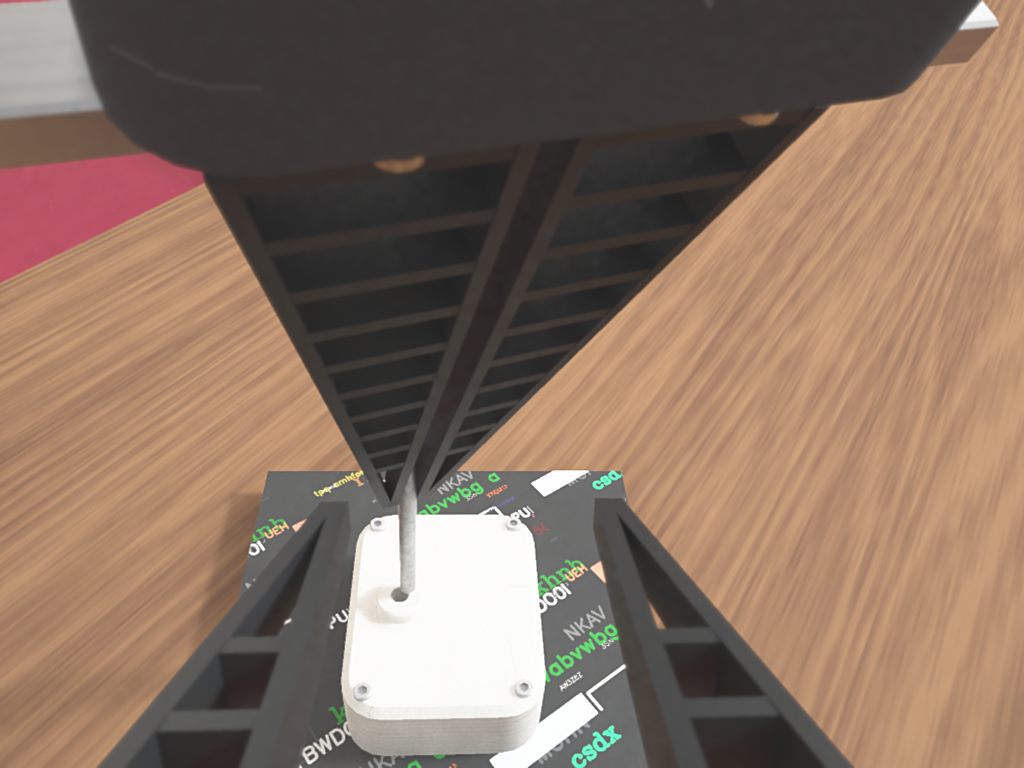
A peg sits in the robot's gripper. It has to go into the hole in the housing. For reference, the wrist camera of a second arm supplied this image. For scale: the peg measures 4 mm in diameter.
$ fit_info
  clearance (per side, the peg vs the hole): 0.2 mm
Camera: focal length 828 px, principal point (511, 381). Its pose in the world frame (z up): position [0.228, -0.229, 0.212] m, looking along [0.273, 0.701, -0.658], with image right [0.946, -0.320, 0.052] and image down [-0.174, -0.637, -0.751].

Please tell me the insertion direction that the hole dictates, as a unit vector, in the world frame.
[0.00, 0.00, -1.00]
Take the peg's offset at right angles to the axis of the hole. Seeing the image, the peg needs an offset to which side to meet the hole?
The left
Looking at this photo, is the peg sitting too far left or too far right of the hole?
It's sitting too far right.
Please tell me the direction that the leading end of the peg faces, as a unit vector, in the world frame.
[-0.01, 0.07, -1.00]
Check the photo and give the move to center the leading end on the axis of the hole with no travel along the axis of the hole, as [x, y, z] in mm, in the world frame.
[-2.2, -0.4, 0.0]
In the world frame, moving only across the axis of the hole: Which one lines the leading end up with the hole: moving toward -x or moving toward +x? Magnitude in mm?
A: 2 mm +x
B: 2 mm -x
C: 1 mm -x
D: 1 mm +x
B
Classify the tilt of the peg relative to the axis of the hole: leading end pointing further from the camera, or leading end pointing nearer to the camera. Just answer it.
further
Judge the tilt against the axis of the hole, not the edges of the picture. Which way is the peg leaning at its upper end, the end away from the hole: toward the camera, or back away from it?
Toward the camera
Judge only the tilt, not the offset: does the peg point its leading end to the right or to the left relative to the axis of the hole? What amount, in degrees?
left, 1°
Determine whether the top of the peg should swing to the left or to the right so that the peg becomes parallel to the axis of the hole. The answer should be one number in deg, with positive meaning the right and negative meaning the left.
-1
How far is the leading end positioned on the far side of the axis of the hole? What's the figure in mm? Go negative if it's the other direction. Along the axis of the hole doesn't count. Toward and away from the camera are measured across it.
1
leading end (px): (408, 586)
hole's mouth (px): (399, 594)
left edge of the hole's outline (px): (390, 595)
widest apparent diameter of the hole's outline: 18 px
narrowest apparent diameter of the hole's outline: 15 px
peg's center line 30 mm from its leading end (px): (407, 514)
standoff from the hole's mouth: 2 mm
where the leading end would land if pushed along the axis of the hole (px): (408, 590)
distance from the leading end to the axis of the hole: 2 mm
